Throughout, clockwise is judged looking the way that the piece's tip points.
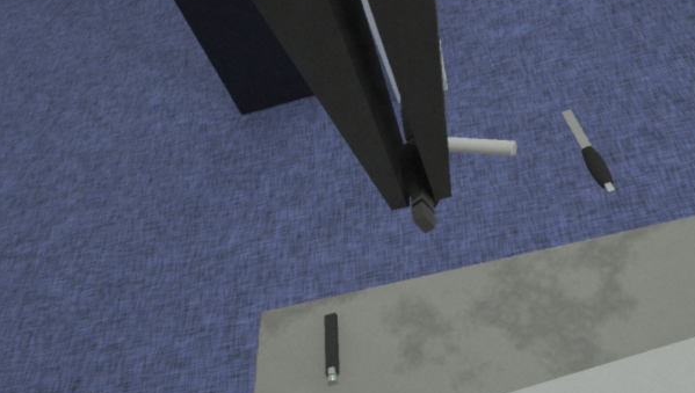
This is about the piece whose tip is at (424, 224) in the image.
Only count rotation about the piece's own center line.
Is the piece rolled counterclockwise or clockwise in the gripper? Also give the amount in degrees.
22 degrees clockwise
